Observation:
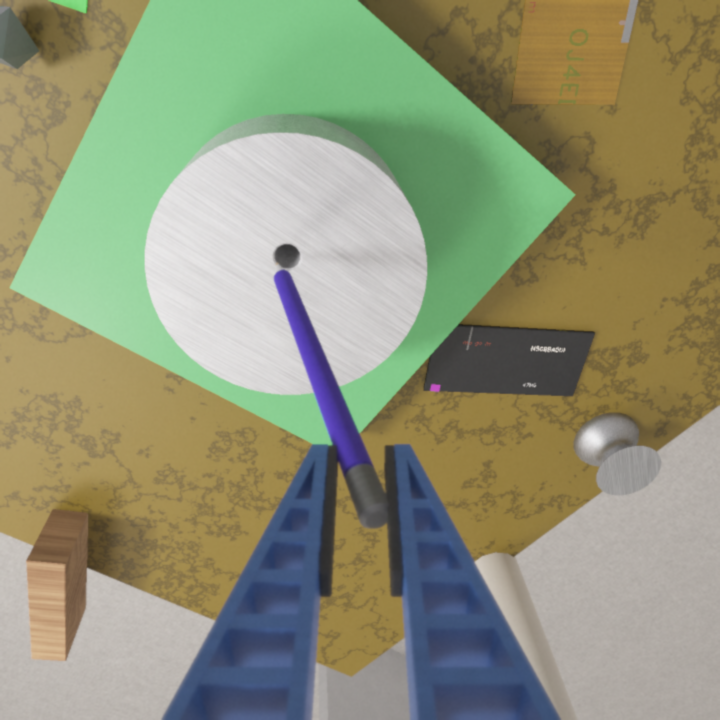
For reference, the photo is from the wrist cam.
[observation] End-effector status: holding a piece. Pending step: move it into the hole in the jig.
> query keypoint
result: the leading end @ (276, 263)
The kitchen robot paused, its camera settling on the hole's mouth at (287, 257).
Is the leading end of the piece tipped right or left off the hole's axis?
Left

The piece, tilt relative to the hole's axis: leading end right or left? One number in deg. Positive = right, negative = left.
-10.9

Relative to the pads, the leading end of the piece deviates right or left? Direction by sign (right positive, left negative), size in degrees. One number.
-15.6

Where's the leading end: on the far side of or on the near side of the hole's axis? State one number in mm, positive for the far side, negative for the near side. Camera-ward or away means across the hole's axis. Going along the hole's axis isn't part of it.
-0.7

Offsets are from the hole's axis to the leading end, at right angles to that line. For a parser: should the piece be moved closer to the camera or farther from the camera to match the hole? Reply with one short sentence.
It should be moved farther from the camera.

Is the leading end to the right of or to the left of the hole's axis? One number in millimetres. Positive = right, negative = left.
-4.0

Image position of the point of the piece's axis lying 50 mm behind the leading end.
(299, 320)

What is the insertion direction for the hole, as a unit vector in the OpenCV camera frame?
[-0.08, -0.51, 0.85]

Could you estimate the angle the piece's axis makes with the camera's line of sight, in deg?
23.1°

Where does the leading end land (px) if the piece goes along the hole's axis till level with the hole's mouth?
(277, 254)
